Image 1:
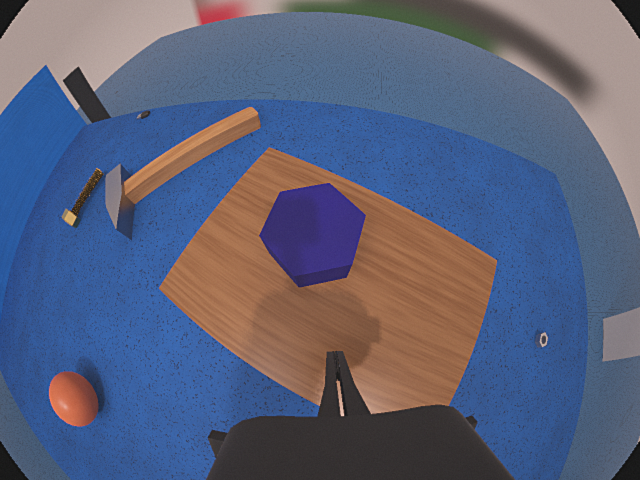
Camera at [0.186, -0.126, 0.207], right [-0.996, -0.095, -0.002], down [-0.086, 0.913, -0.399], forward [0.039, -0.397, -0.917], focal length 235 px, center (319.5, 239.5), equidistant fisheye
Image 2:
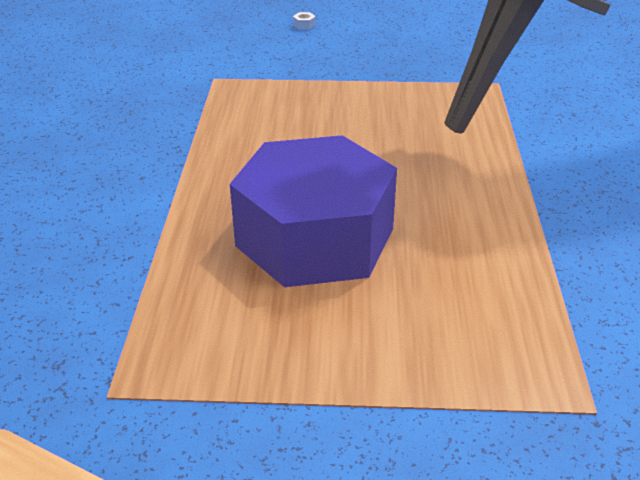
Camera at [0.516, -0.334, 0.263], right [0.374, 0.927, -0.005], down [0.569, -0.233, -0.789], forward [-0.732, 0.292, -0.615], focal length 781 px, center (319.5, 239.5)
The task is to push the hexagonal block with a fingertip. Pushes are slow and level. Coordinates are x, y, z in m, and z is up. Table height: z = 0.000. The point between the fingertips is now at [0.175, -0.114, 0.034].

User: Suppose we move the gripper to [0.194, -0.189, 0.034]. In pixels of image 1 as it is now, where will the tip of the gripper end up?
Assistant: [317, 254]

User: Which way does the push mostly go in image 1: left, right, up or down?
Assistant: up

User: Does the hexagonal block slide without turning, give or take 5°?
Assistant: Yes.

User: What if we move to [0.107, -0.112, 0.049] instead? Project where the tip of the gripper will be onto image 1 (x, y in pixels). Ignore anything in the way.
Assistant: [432, 359]

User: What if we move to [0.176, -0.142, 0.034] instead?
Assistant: [336, 317]
